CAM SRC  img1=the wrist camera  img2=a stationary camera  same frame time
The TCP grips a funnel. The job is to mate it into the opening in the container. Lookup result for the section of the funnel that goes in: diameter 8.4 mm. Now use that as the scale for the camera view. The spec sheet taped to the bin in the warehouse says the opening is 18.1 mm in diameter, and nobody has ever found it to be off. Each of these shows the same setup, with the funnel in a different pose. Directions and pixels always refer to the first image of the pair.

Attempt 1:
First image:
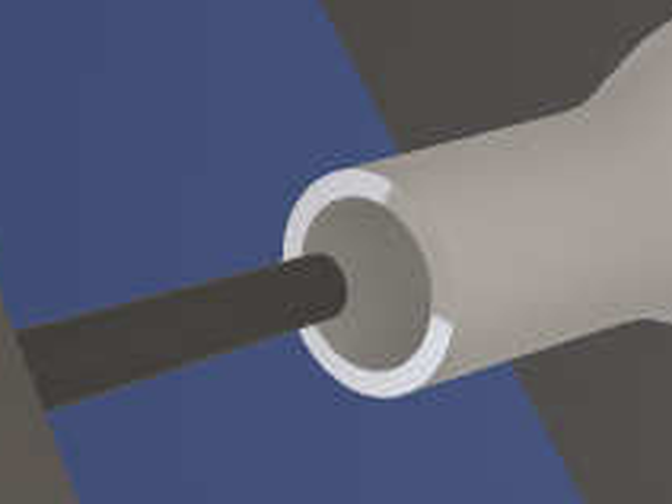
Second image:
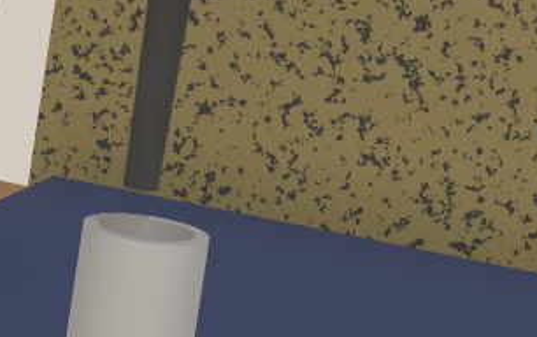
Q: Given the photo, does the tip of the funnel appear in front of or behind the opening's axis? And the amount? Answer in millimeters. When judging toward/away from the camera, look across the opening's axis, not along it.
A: In front, 2.8 mm
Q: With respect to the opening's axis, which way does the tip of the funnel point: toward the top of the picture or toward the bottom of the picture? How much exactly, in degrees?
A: 0 deg
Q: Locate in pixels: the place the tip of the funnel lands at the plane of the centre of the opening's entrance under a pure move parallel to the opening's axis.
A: [379, 269]

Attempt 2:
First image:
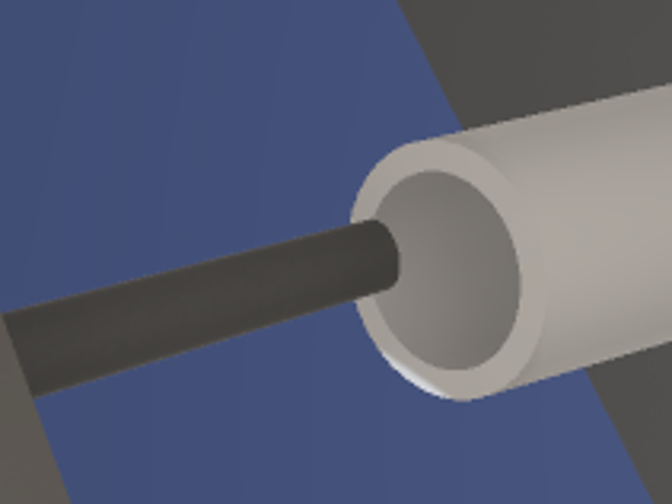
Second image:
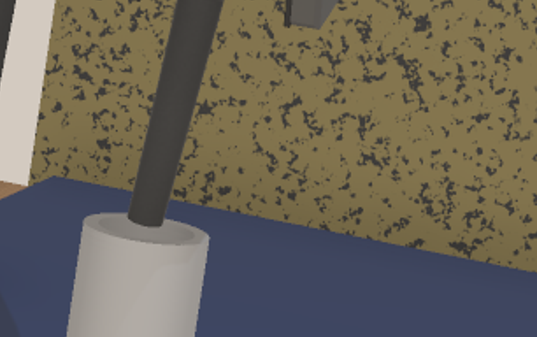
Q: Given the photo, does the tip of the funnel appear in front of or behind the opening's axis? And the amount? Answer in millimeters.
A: Behind, 4.0 mm
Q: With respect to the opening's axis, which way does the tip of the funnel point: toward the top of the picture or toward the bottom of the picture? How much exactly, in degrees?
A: Up, 1 deg
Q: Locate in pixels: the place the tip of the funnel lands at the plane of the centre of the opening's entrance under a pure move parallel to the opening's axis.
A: [400, 249]

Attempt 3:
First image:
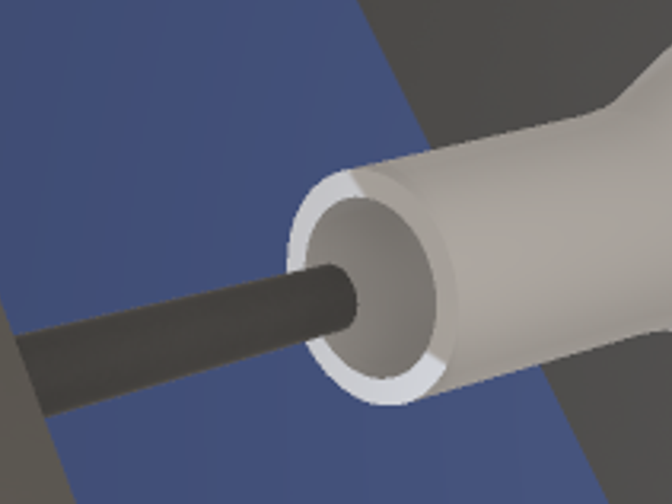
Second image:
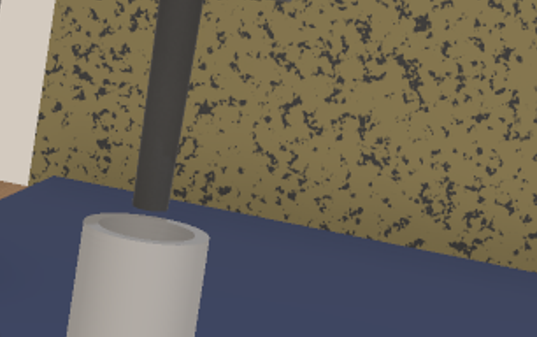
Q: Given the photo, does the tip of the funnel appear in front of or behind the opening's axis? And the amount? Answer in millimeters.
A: 0.0 mm
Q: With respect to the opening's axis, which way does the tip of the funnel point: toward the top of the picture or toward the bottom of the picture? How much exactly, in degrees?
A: 0 deg
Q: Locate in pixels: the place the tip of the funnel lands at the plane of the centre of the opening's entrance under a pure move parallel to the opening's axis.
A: [367, 288]
